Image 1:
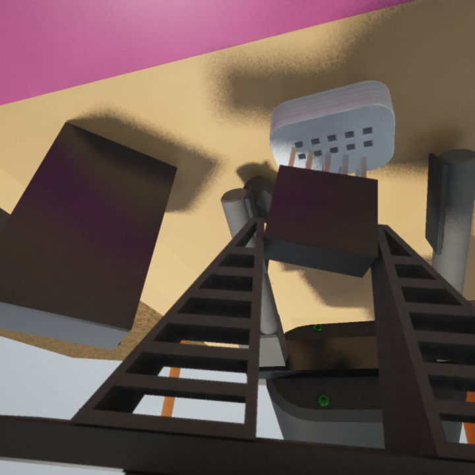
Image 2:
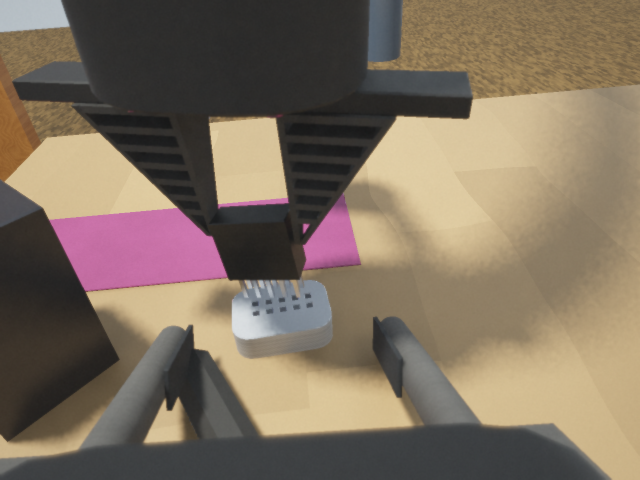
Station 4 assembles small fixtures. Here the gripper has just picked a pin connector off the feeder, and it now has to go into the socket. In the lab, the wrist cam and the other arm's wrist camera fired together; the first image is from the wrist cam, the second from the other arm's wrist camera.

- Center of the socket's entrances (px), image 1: [332, 145]
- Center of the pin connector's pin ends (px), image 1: [326, 160]
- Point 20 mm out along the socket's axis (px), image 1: [336, 194]
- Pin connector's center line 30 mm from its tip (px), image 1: [316, 243]
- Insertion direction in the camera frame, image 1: [0.11, -0.85, 0.52]
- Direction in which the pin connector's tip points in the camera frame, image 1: [0.22, -0.83, 0.51]
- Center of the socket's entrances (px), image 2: [282, 304]
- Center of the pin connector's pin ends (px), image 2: [274, 291]
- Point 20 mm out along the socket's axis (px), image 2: [276, 263]
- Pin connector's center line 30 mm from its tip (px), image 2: [253, 224]
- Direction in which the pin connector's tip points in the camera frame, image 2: [0.17, 0.81, 0.56]
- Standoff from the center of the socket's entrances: 6.5 mm
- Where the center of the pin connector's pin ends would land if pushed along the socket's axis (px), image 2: [276, 304]
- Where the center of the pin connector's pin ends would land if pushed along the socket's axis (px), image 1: [325, 145]

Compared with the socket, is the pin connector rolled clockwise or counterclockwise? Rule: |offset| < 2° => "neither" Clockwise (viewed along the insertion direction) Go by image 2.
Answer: Clockwise

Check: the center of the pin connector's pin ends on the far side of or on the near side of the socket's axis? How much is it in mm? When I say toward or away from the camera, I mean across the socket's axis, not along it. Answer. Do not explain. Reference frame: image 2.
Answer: Far side, 0.6 mm

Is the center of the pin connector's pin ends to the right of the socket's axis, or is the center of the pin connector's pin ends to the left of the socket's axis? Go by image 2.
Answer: Left

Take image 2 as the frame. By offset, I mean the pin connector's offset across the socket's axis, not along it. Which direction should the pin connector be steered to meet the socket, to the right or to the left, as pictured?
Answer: It should be steered to the right.

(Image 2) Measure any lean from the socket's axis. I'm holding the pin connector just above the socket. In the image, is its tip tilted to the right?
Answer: Yes

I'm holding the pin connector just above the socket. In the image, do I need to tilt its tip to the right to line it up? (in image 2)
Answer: No

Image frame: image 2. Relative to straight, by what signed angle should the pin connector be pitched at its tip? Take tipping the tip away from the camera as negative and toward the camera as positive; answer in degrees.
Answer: -3°

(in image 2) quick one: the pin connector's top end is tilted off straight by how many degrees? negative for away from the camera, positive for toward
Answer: -3°

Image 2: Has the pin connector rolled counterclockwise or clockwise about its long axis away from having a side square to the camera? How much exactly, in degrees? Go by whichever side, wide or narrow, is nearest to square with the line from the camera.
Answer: Clockwise, 27°
